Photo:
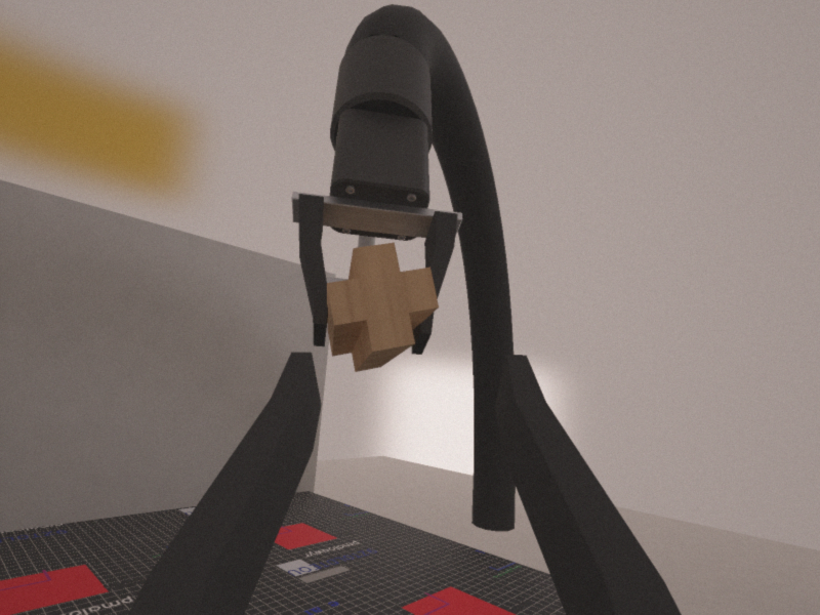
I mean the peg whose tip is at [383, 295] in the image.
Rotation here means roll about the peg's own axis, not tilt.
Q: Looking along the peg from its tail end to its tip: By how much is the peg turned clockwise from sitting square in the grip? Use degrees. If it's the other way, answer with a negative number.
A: 15
